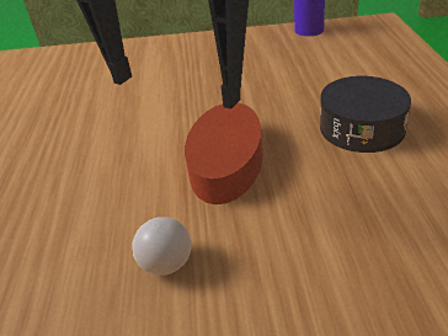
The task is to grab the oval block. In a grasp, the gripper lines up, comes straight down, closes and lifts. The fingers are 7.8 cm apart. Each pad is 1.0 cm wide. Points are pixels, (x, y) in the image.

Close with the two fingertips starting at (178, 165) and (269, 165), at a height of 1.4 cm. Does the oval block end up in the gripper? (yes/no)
yes
